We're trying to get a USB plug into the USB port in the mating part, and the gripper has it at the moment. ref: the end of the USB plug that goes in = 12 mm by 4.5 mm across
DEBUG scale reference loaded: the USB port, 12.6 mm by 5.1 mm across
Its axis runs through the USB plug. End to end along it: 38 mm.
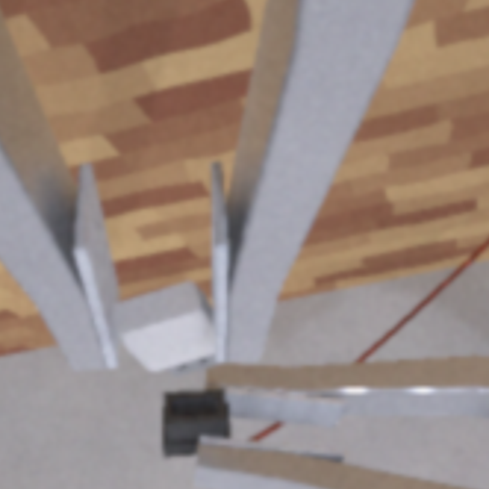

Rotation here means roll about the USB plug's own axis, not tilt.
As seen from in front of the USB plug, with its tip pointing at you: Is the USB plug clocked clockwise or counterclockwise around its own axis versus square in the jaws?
Clockwise
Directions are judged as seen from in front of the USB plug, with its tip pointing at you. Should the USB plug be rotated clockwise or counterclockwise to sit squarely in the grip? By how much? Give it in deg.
Counterclockwise, 12 degrees
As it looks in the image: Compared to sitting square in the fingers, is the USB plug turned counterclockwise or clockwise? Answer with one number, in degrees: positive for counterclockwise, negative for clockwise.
12
